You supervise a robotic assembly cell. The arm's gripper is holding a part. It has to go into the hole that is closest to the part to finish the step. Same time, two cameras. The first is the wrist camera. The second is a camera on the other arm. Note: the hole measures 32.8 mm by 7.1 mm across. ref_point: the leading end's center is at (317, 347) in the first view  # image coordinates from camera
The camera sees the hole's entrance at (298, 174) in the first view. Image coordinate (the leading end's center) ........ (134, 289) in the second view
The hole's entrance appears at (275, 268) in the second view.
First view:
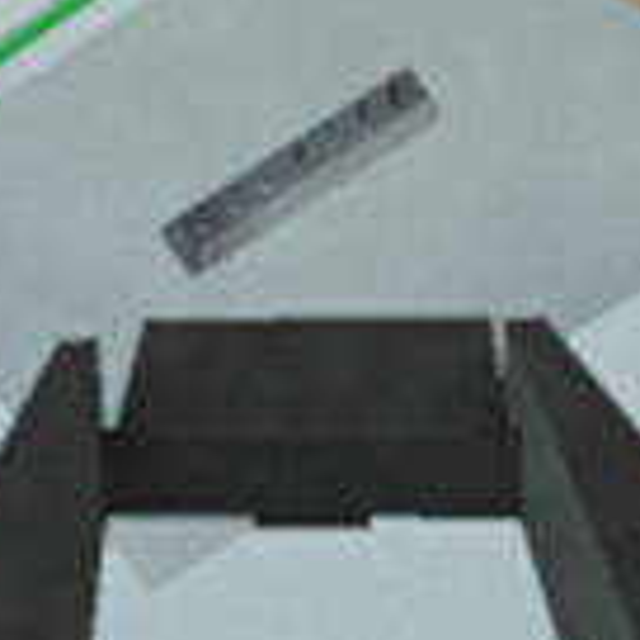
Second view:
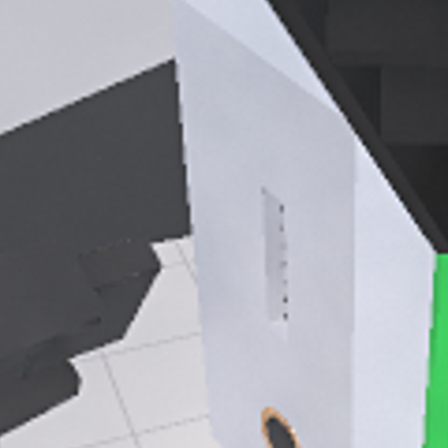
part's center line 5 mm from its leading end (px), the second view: (109, 298)
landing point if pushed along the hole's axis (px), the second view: (256, 240)
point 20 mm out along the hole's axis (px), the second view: (183, 306)
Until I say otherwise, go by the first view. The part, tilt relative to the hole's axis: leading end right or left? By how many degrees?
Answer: right, 3°
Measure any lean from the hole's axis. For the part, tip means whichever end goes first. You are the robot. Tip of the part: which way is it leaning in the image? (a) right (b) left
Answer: a
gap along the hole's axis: 26 mm
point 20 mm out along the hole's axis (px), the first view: (300, 251)
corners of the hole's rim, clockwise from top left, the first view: (155, 229), (408, 64), (445, 117), (193, 280)
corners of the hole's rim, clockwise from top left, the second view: (261, 185), (283, 203), (288, 344), (268, 326)
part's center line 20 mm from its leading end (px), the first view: (310, 470)
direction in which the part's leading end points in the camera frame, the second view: [0.80, -0.36, 0.48]
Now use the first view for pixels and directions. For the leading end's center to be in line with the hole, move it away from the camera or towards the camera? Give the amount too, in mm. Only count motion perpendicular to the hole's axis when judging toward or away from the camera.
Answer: towards, 7 mm
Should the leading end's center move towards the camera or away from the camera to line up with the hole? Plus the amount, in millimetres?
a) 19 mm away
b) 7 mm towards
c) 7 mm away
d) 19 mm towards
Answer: b
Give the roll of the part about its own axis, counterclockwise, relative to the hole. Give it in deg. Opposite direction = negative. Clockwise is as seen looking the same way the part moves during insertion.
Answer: -32
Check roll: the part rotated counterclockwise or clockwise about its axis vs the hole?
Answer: clockwise
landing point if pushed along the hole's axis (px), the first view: (312, 234)
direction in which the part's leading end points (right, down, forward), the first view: [0.08, -0.24, 0.97]
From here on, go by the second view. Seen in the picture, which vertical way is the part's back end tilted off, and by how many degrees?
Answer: Up, 2°
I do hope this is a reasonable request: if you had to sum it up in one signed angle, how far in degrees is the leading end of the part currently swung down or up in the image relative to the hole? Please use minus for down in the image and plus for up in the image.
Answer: -2°
